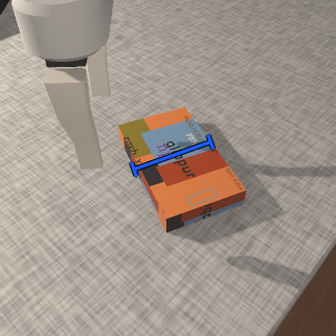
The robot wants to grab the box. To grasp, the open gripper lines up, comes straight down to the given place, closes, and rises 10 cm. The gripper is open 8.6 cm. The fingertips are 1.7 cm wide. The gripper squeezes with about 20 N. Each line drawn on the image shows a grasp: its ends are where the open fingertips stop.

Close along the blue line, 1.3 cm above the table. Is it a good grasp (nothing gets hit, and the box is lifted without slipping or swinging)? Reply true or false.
true
